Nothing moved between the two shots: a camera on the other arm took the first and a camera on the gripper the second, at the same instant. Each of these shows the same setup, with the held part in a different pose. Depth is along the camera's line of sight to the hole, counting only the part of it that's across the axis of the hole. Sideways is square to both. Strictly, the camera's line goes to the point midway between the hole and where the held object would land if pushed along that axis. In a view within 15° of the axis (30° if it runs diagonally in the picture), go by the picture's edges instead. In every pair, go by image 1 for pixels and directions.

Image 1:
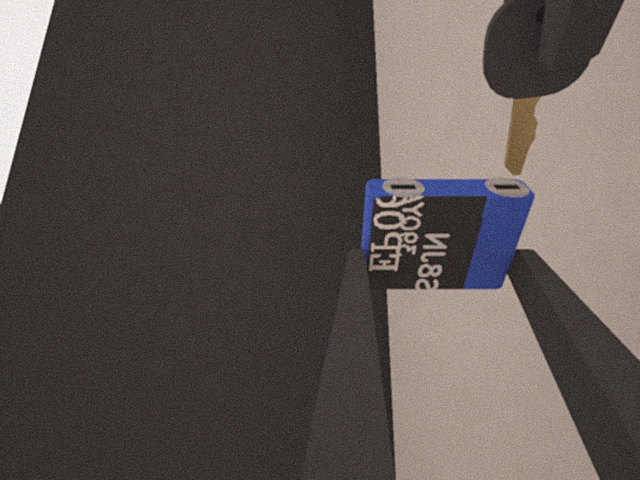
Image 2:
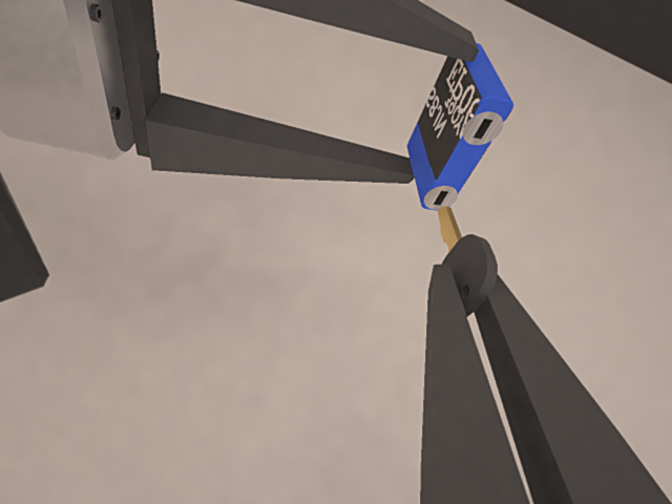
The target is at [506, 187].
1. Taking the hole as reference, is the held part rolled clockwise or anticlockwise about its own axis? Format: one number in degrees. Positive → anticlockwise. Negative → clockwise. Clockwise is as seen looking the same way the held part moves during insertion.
-9
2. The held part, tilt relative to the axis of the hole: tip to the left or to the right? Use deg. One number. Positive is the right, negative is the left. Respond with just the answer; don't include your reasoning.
6
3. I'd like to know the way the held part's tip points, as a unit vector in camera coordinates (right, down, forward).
[0.17, 0.75, 0.64]

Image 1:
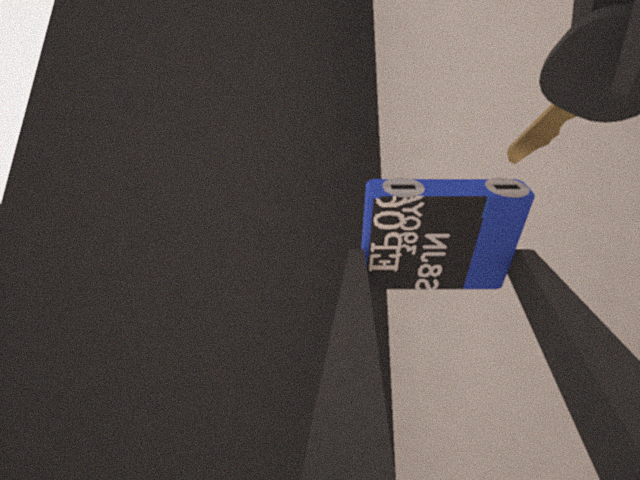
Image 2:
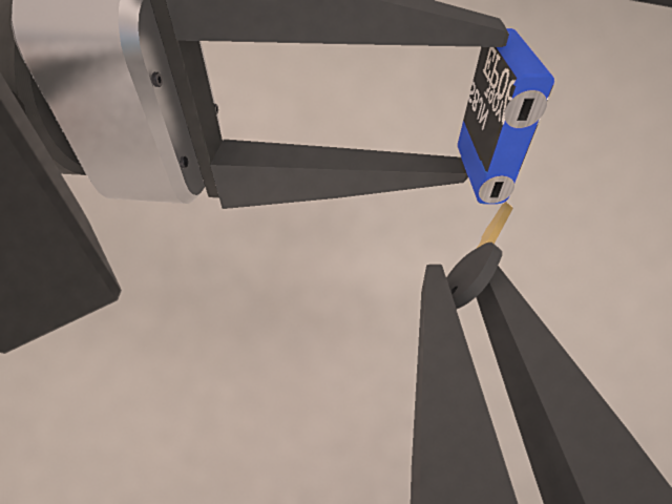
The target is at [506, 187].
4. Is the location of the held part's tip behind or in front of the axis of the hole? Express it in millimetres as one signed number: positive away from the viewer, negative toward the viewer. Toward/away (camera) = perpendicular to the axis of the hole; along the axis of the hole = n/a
1
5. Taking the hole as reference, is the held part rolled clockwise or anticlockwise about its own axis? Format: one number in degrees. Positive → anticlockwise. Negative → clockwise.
-25
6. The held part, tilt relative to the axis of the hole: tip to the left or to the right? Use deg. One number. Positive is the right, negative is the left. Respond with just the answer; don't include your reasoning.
-21
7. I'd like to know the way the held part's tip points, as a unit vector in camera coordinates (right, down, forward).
[-0.12, 0.35, 0.93]

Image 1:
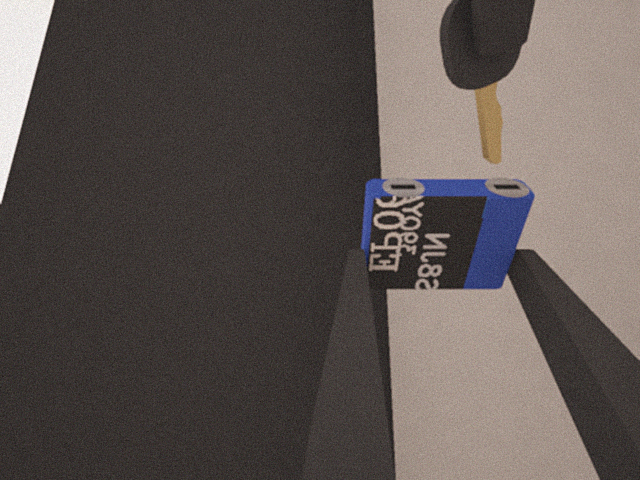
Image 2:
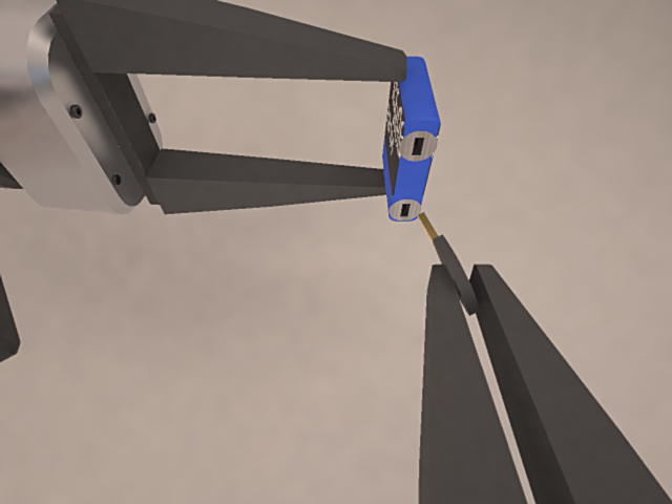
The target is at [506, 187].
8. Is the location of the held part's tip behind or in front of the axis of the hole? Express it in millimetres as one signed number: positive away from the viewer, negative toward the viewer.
3
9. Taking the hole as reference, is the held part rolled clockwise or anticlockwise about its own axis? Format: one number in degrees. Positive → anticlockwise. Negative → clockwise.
25
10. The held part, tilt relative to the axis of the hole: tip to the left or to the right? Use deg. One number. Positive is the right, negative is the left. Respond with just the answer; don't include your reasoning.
19
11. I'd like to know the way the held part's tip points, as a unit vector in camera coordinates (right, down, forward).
[0.30, 0.84, 0.45]

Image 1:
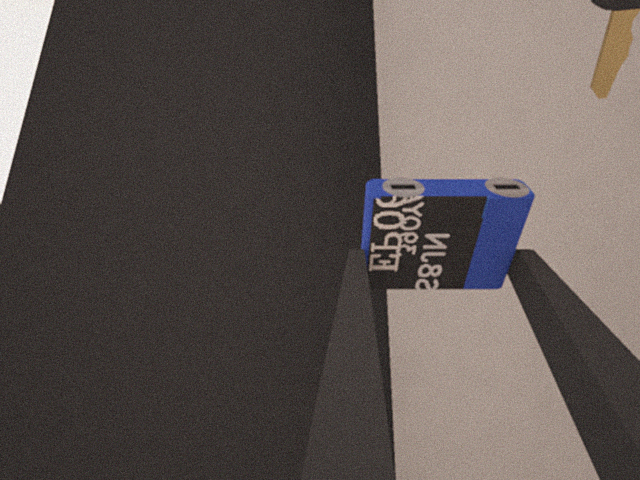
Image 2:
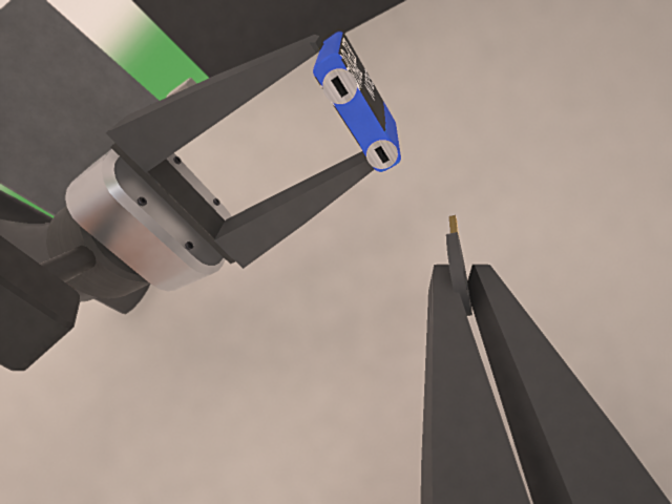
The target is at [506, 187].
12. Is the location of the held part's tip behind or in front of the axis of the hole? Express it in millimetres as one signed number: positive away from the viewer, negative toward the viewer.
28
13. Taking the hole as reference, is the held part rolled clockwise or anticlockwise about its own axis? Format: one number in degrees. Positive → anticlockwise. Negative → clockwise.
-14
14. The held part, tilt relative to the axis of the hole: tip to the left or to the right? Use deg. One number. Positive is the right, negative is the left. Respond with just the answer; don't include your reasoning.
5
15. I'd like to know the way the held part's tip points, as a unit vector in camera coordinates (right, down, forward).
[0.14, 0.77, 0.62]

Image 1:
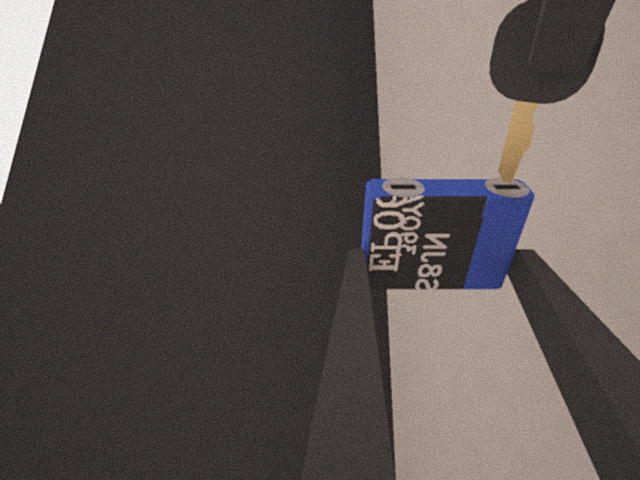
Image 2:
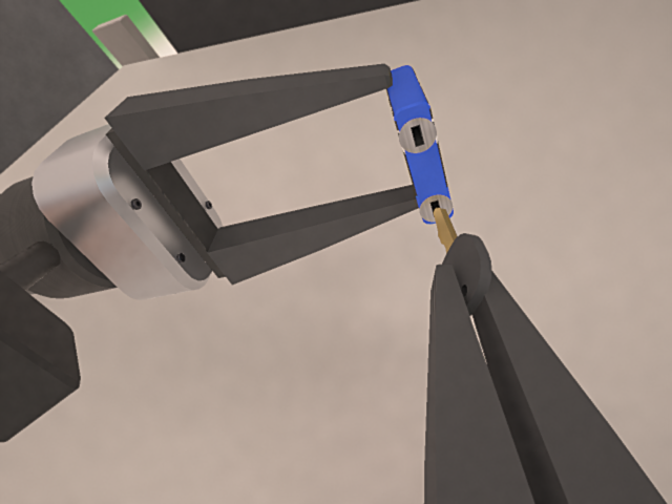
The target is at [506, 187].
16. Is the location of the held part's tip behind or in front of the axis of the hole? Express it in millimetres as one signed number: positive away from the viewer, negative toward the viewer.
0
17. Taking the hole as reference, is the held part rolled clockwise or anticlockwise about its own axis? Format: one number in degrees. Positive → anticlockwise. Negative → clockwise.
-34
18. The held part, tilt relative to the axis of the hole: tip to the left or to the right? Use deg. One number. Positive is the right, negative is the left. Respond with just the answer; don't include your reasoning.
2
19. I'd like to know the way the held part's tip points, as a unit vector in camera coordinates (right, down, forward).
[0.02, 0.83, 0.55]
